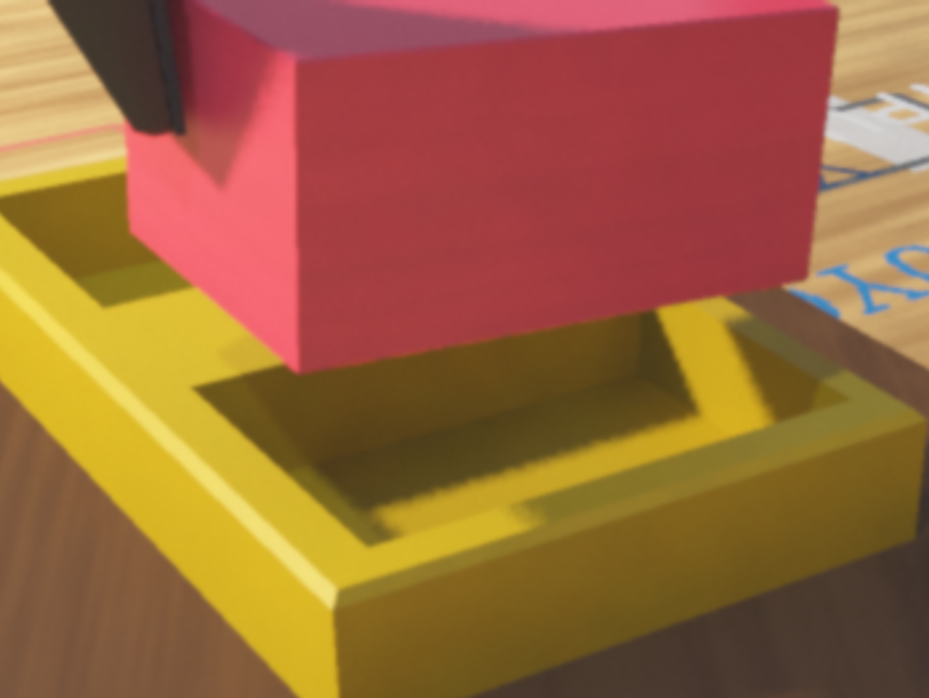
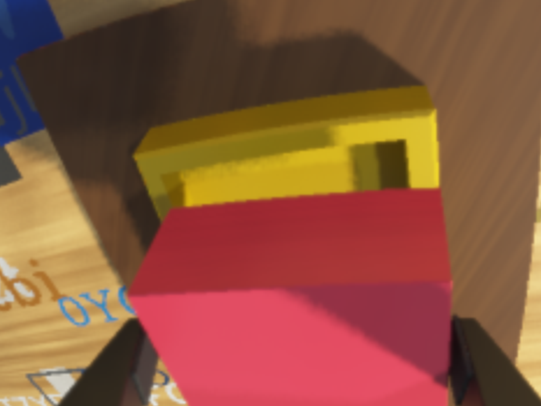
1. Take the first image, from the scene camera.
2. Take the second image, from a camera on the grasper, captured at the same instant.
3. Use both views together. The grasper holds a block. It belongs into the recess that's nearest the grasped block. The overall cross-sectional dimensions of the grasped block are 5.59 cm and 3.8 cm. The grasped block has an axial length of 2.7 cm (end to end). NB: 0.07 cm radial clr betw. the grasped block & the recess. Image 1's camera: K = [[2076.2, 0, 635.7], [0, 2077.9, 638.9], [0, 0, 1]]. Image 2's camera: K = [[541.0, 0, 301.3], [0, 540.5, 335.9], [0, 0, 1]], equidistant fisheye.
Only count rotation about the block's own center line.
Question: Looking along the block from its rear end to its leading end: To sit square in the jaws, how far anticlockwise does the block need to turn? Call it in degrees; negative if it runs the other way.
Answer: -10
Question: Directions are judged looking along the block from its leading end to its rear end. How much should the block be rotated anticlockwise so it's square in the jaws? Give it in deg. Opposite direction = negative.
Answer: 10
